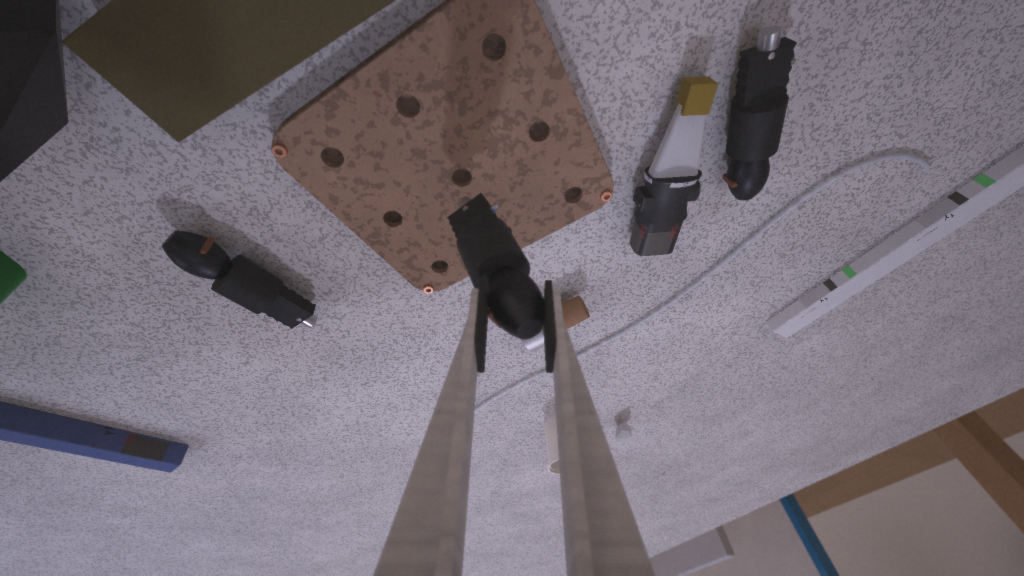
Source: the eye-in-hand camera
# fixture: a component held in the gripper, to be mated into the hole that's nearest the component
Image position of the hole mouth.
(462, 177)

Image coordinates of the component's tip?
(465, 204)

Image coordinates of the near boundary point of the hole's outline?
(461, 168)

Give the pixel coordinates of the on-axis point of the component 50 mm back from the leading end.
(506, 284)

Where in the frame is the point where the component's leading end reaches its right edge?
(473, 202)

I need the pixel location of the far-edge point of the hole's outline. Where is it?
(462, 186)

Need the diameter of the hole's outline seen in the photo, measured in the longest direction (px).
20 px

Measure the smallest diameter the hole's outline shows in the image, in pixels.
18 px

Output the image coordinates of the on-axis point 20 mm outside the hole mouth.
(464, 204)

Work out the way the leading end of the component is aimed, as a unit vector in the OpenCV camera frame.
[-0.34, -0.66, 0.67]

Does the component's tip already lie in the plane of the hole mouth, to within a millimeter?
No

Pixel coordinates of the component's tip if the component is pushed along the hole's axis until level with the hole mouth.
(463, 187)

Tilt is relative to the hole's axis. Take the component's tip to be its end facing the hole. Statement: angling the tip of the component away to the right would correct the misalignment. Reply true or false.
true

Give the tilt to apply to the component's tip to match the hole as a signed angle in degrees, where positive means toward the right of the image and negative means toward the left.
+13°

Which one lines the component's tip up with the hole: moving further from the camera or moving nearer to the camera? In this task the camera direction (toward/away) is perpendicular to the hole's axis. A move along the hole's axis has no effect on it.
Nearer

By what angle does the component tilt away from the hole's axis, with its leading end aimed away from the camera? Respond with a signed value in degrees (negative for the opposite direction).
1
